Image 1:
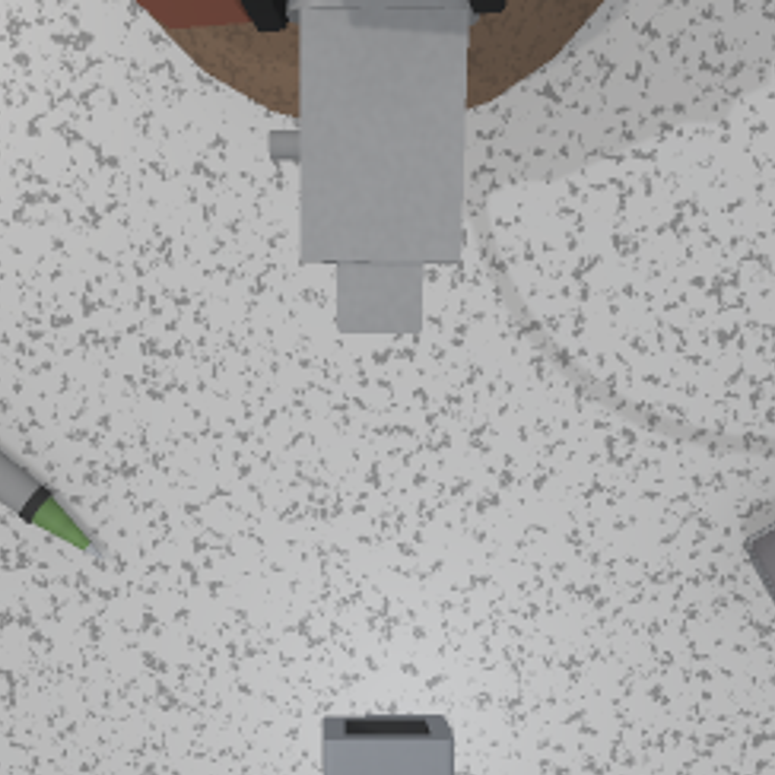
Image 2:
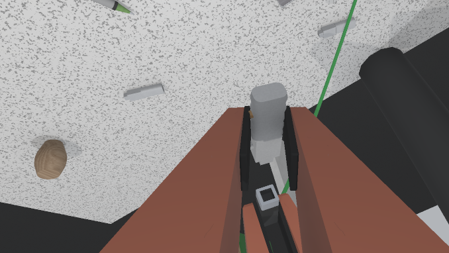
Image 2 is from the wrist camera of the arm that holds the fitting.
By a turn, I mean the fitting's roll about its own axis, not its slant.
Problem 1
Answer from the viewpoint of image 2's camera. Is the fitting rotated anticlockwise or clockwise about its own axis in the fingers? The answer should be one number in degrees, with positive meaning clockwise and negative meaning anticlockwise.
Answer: -19
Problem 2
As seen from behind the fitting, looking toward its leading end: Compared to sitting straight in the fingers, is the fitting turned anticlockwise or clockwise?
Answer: anticlockwise
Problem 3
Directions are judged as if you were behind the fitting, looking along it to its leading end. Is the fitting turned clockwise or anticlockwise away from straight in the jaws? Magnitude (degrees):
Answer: anticlockwise, 19°
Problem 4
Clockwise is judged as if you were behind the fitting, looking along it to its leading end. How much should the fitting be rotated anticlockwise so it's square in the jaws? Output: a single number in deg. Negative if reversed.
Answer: -19
